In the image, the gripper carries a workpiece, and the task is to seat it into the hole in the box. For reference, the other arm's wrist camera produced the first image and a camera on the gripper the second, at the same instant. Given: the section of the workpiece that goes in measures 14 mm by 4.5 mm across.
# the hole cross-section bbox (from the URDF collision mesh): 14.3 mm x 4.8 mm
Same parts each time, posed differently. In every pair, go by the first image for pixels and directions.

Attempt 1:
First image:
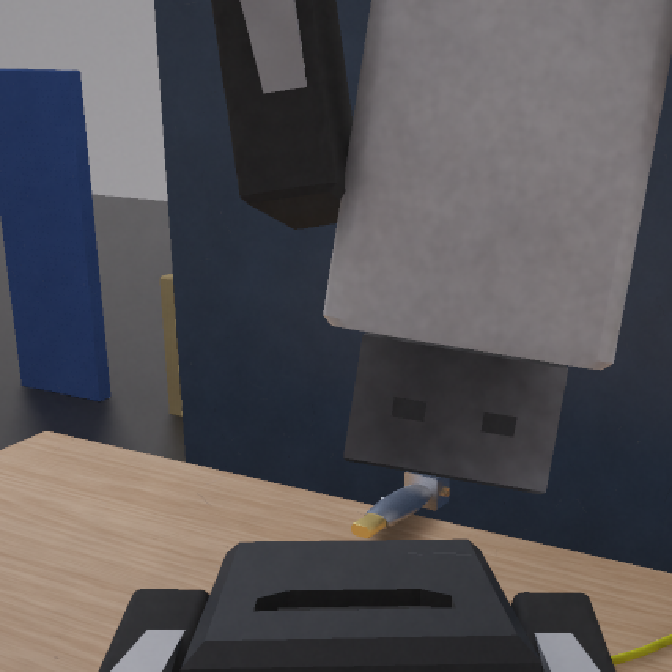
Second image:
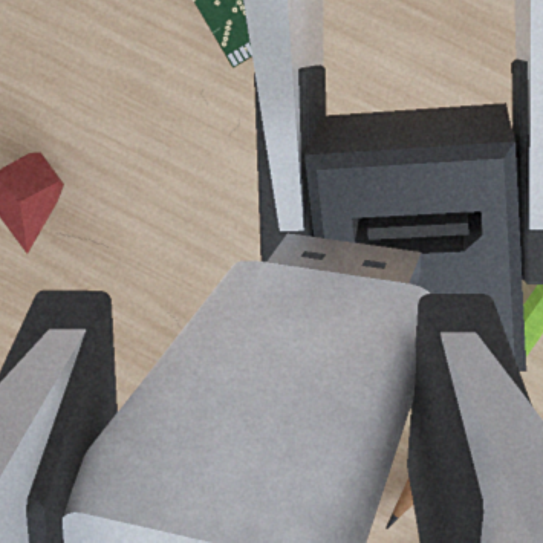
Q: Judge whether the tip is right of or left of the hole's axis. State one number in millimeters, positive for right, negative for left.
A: 6.4

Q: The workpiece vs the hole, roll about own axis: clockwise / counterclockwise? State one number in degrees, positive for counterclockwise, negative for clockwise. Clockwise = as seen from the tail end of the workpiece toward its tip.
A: -8

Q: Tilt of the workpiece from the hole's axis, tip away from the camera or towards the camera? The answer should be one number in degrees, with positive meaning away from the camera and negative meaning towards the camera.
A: -1

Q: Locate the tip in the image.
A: x=444, y=473

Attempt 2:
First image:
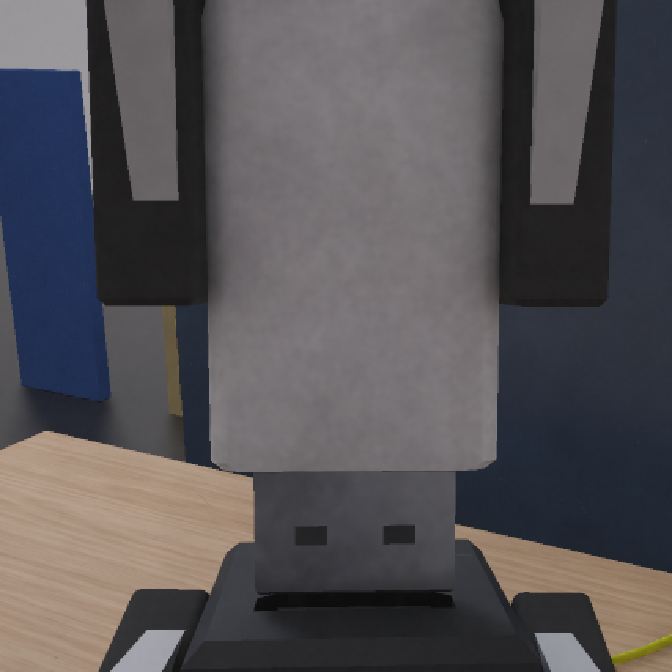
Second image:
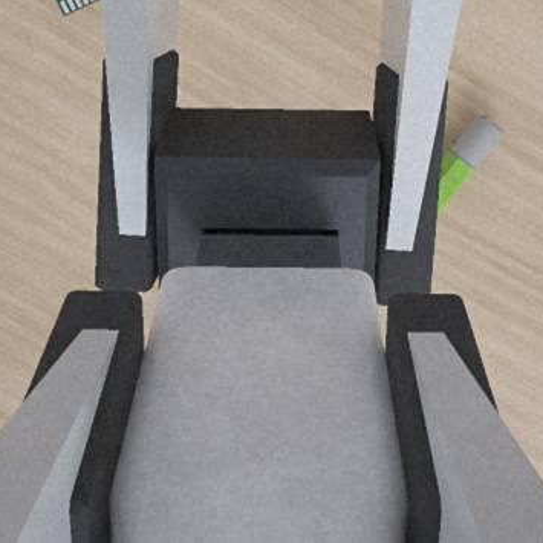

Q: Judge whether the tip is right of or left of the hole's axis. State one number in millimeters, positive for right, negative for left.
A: 0.0

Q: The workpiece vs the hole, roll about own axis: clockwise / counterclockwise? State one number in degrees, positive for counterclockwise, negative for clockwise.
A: 0

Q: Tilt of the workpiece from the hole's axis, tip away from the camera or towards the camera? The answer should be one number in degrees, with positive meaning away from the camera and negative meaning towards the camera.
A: 0

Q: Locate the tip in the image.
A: x=354, y=585

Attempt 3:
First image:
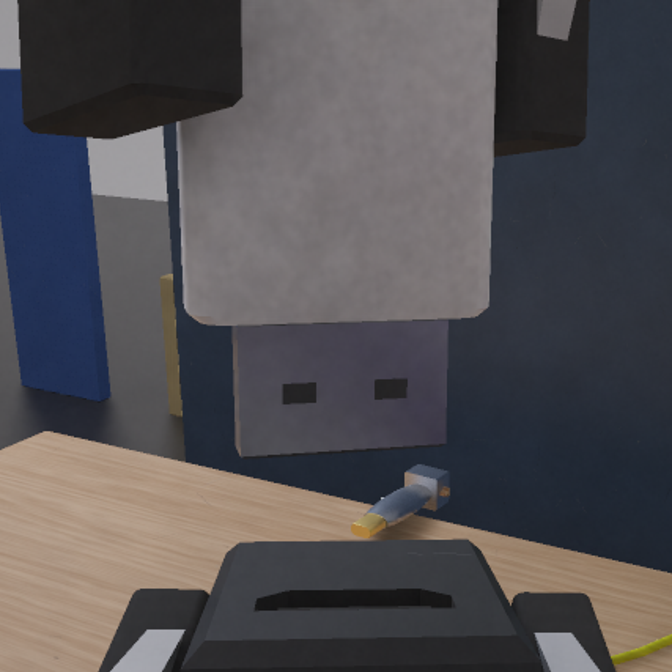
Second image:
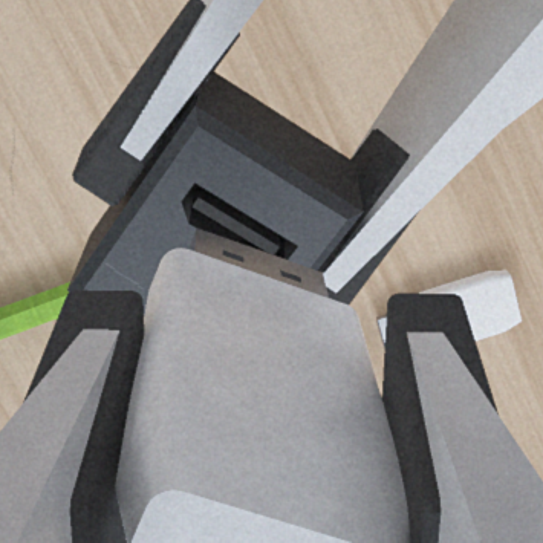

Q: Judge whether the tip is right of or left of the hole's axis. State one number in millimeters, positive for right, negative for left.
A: -1.1

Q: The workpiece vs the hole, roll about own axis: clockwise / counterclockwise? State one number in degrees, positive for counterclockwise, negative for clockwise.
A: 12

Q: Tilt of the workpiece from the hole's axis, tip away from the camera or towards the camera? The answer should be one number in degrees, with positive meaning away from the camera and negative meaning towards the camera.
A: 6

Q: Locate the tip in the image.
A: x=338, y=445

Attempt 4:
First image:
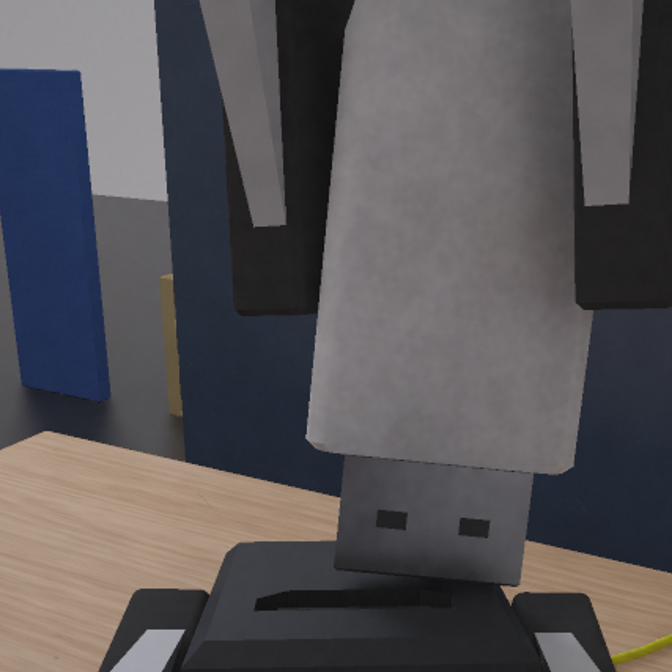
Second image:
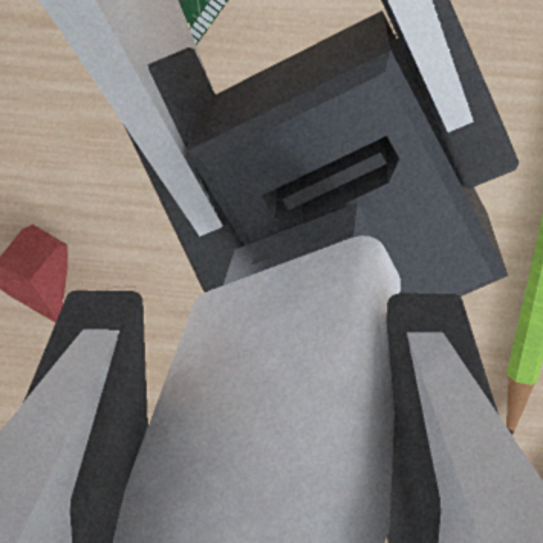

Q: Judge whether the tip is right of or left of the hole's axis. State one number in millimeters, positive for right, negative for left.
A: 5.2

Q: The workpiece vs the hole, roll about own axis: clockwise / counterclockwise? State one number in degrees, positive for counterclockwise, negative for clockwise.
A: -2

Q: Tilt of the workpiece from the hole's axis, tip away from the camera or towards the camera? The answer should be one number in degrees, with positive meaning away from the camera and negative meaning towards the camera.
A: 0

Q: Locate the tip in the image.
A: x=425, y=571
